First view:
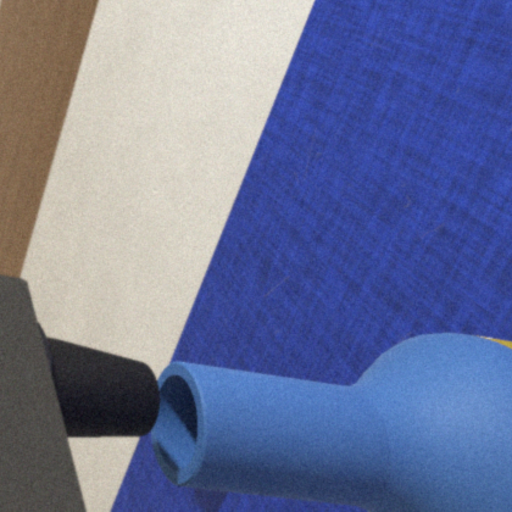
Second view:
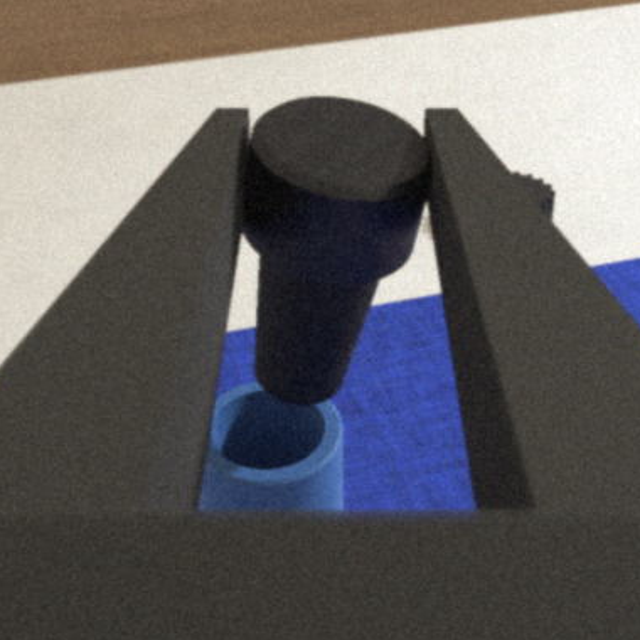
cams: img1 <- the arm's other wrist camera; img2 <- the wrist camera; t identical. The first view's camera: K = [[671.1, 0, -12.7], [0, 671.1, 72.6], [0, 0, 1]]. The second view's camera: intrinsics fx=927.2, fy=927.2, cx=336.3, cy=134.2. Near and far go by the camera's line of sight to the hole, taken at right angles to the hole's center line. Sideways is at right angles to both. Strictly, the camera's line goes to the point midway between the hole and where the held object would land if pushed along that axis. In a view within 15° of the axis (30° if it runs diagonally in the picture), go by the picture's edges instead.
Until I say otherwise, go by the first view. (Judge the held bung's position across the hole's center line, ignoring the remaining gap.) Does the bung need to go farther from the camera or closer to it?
Farther from the camera, by 3.2 mm.

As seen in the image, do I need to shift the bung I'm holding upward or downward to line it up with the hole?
downward

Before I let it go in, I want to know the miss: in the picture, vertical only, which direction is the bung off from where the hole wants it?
Up

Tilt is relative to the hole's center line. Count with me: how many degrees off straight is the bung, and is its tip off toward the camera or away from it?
11 degrees, away from the camera.

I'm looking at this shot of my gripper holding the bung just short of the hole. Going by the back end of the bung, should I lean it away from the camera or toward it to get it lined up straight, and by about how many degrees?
Away from the camera, 11°

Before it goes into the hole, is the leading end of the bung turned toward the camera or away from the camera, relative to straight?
away
